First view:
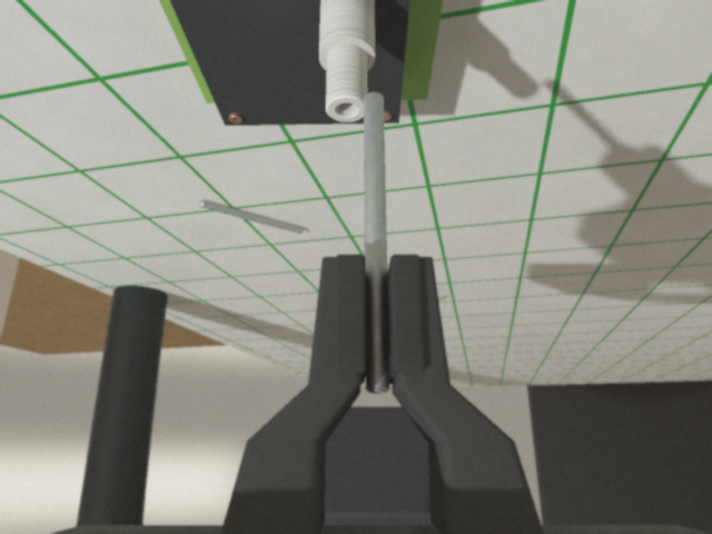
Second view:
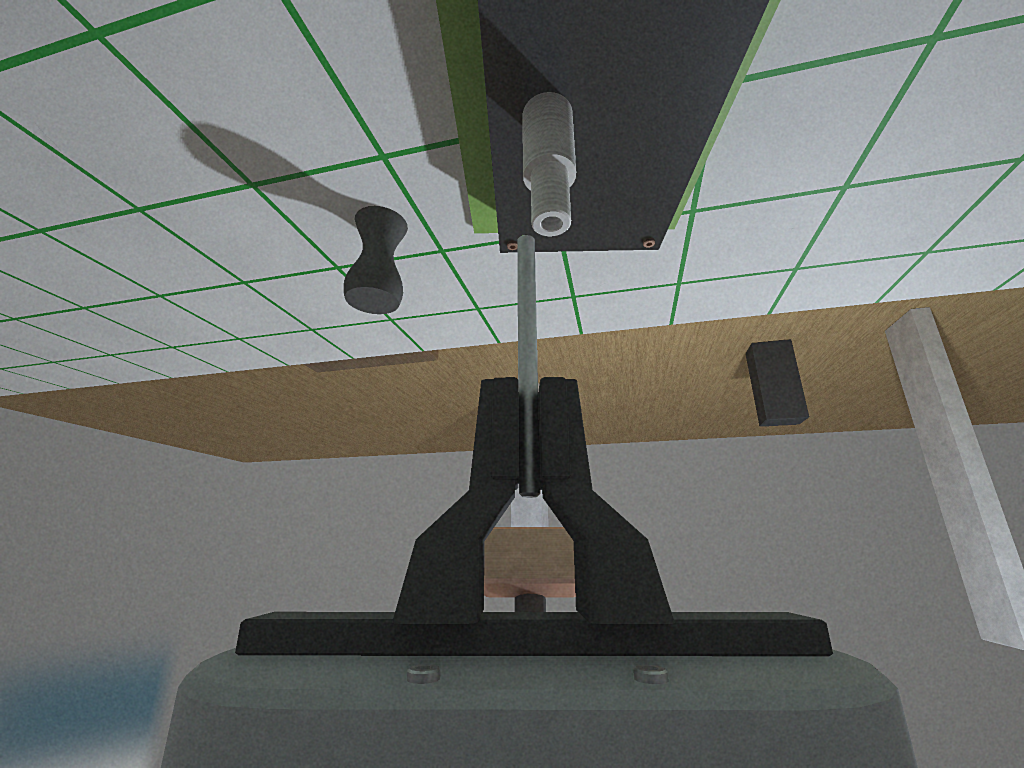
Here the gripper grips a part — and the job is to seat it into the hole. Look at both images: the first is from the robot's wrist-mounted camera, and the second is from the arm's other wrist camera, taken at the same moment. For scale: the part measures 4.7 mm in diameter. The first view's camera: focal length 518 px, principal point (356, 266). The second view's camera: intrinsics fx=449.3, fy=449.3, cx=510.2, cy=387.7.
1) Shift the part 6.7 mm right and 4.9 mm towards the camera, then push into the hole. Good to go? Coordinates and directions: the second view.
Yes. It's already straight, so go ahead.
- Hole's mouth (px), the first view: (346, 110)
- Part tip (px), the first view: (373, 96)
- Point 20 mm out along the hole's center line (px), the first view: (346, 183)
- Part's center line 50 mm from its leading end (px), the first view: (376, 304)
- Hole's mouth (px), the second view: (551, 224)
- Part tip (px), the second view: (526, 238)
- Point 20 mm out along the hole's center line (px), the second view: (553, 292)
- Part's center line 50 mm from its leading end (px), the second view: (528, 420)
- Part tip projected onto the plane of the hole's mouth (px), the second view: (526, 238)
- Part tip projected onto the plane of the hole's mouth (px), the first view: (373, 96)

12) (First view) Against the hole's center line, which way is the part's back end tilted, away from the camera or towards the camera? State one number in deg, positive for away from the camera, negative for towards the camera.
0
